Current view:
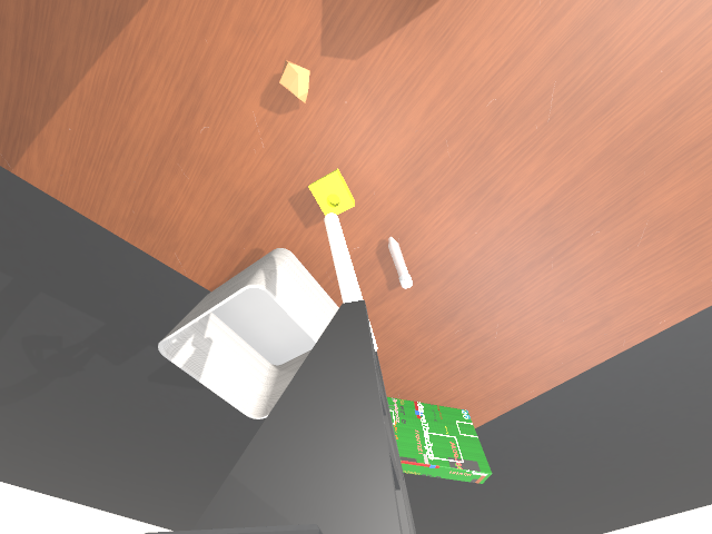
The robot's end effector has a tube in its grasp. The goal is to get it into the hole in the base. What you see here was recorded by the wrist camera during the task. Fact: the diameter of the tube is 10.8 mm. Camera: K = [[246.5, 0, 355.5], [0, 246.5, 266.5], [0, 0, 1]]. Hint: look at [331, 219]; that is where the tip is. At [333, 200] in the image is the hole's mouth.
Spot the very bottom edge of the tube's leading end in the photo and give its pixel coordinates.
[331, 225]
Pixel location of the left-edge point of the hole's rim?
[326, 200]
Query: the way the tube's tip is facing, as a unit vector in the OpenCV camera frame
[-0.22, -0.68, 0.70]
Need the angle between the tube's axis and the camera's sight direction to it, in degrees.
34°
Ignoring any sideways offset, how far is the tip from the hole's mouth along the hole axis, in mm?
Can't tell exactly from nearly end-on: probably 28 to 52 mm. A side view would help.
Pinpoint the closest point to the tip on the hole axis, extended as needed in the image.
[327, 213]
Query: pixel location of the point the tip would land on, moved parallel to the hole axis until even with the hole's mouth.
[336, 205]
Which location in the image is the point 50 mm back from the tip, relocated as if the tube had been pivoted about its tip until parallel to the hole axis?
[321, 244]
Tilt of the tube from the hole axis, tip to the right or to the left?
Left
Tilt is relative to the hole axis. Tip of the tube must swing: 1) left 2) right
2
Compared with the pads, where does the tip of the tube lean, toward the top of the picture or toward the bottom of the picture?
Up
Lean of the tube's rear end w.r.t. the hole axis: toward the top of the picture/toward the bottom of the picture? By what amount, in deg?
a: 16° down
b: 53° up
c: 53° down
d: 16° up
a
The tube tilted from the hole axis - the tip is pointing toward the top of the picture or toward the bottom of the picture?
Up
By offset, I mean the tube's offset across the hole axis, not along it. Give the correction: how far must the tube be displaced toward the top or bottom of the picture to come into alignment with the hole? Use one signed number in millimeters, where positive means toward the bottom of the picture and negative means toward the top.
-4 mm
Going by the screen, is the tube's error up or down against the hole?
The error is down on the screen.
